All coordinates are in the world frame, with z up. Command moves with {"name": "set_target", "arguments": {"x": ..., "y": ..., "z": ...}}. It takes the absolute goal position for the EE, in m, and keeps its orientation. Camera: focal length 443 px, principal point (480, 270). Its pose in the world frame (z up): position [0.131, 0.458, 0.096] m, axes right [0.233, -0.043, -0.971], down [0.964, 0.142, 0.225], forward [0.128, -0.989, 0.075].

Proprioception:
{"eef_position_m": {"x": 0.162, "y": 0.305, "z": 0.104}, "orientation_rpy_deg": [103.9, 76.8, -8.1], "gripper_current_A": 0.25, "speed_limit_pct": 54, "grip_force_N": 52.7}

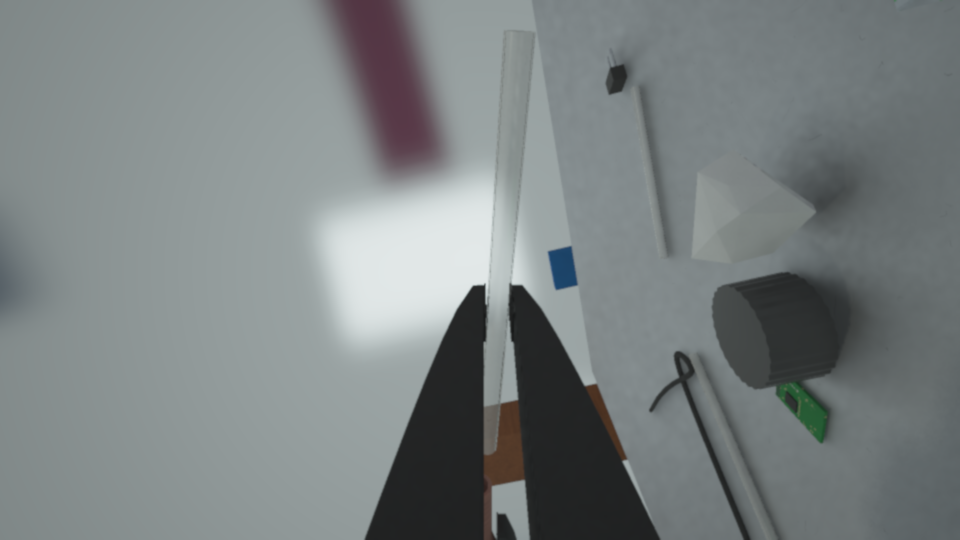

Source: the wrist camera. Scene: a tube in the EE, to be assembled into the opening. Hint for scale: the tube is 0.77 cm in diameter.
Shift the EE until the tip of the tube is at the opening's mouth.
{"name": "set_target", "arguments": {"x": 0.182, "y": 0.298, "z": 0.113}}
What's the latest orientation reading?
[103.9, 76.8, -8.1]
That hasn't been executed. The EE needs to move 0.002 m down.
{"name": "set_target", "arguments": {"x": 0.162, "y": 0.305, "z": 0.102}}
